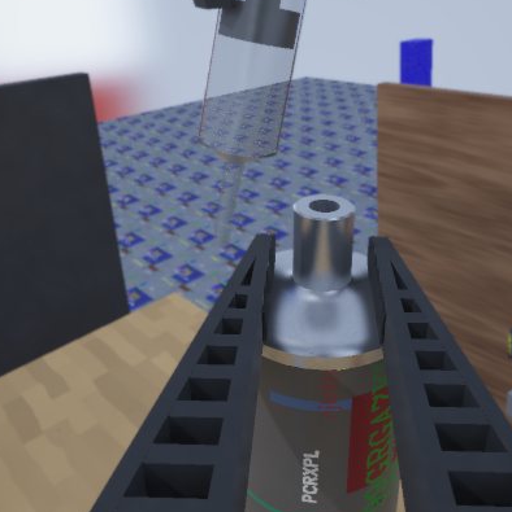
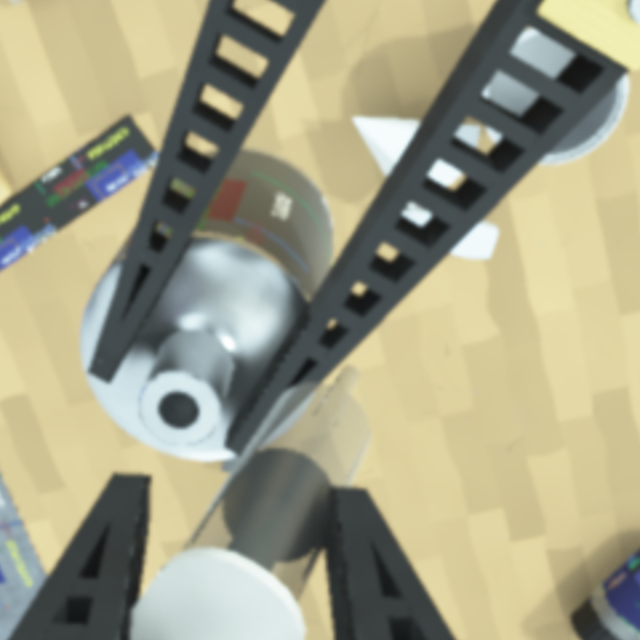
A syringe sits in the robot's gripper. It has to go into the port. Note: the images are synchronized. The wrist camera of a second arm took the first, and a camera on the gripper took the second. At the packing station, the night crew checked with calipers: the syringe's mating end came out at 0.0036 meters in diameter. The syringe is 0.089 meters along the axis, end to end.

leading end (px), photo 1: (219, 246)
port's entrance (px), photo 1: (324, 205)
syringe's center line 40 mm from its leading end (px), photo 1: (258, 30)
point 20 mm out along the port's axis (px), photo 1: (327, 119)
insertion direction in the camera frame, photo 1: [-0.02, 0.95, 0.32]
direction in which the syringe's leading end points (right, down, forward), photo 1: [-0.20, 0.95, 0.24]
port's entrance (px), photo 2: (178, 410)
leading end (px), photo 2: (350, 373)
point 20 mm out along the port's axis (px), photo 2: (156, 472)
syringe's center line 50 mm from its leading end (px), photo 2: (258, 542)
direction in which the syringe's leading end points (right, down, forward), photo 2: [0.35, -0.36, 0.87]
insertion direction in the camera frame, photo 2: [0.15, -0.39, 0.91]
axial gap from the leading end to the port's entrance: 0.6 mm
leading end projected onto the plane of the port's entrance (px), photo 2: (350, 371)
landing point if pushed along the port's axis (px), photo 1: (220, 249)
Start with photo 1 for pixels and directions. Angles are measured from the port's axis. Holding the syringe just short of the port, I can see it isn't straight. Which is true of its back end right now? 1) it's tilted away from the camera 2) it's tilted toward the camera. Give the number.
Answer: 1
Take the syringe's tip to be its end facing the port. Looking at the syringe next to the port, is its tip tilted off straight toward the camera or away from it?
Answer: Its tip is tilted off toward the camera.
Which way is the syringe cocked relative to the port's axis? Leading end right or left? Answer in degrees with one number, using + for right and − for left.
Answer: -11
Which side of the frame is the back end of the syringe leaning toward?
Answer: Right
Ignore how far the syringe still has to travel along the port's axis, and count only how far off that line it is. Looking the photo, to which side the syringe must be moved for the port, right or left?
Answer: Right
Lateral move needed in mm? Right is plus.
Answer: 21.1 mm
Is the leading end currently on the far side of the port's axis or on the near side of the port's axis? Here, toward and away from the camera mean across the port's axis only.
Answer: near side
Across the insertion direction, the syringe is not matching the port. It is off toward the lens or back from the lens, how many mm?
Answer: Toward the lens, 19.7 mm.
